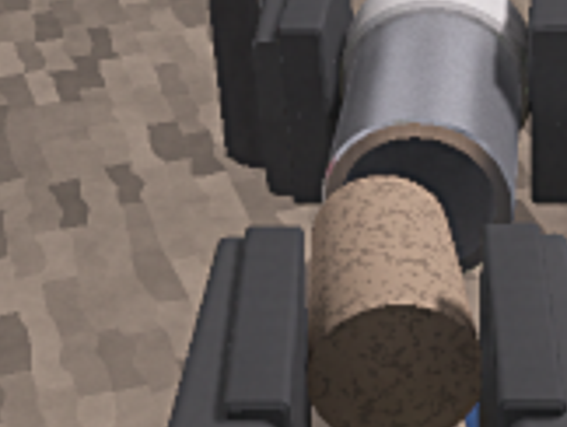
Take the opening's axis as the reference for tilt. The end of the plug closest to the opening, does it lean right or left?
It leans left.
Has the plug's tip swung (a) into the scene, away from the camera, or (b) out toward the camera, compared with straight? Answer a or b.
a
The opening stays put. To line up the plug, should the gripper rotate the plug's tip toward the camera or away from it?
Rotate the tip 2° toward the camera.
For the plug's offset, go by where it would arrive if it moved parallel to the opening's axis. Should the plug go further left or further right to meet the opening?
right
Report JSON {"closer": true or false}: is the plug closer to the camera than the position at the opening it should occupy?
{"closer": false}
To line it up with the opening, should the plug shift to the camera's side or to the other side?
the camera's side
